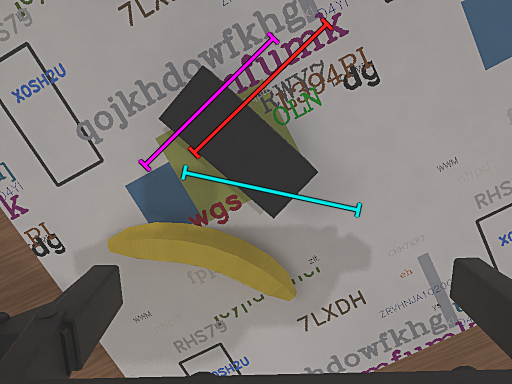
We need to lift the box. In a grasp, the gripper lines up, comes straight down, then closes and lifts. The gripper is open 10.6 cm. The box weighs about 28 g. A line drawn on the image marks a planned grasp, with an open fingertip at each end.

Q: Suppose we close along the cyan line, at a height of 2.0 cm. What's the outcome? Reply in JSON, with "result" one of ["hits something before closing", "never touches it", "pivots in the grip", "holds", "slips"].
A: {"result": "slips"}
